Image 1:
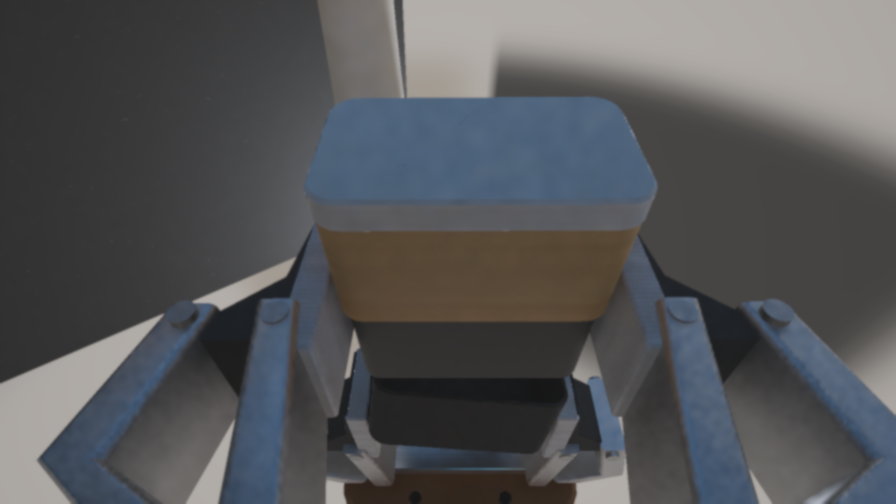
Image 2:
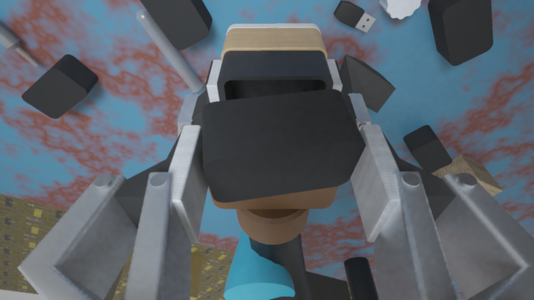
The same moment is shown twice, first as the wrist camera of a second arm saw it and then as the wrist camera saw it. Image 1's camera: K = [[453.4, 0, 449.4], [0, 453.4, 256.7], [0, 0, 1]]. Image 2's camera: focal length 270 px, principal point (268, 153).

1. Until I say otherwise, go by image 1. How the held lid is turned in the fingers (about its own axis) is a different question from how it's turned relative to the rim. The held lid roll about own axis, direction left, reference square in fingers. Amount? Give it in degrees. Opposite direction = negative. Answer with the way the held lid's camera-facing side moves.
-1

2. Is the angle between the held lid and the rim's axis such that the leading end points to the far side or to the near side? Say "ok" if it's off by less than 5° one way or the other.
far side

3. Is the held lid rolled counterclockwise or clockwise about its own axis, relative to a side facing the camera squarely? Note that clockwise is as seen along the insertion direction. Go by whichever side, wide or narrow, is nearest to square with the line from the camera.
clockwise

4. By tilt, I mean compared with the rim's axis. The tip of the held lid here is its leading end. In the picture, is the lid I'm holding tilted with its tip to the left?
No

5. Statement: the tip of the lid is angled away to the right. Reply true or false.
true

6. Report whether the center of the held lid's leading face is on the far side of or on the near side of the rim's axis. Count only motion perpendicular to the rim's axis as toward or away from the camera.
far side

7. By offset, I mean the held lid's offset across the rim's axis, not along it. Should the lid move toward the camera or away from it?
toward
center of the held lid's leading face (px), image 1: (471, 354)
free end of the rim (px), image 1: (469, 328)
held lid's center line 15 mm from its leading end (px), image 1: (461, 385)
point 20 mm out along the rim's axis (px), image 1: (467, 367)
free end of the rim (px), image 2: (274, 103)
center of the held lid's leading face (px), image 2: (272, 123)
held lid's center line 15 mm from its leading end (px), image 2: (280, 153)
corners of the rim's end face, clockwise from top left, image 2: (215, 76), (335, 76), (325, 126), (223, 126)
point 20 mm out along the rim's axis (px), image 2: (275, 132)
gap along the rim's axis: 17.3 mm
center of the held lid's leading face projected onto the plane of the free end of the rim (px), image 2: (272, 98)
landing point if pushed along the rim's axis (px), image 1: (473, 319)

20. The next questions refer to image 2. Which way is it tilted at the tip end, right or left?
left

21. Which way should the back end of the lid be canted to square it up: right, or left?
It should be canted left.

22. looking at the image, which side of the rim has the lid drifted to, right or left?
left
